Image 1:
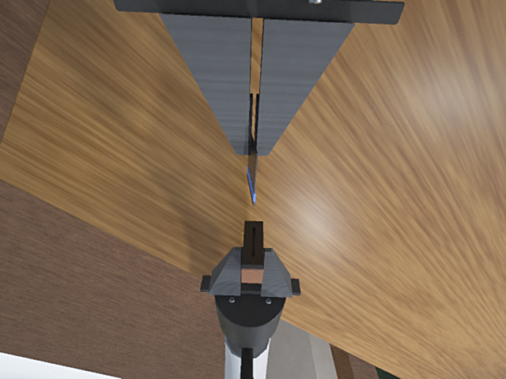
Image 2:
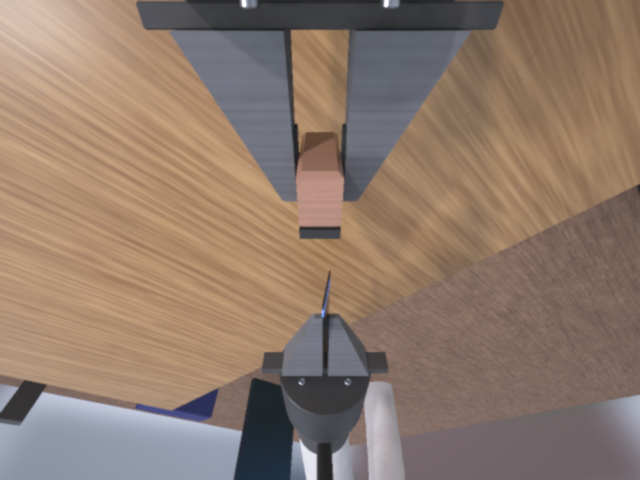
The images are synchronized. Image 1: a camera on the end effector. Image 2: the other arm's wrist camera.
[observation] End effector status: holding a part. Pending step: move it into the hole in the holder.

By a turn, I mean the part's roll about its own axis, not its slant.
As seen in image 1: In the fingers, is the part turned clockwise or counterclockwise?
counterclockwise
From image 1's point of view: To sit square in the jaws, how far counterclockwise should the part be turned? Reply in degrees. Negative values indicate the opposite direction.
-10
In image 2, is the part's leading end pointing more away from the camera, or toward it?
toward
